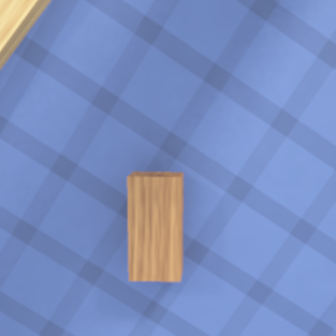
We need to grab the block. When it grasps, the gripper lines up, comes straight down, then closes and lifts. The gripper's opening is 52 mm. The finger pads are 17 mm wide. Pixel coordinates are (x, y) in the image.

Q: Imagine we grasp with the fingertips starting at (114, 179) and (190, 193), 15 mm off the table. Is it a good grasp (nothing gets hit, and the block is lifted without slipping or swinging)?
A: Yes
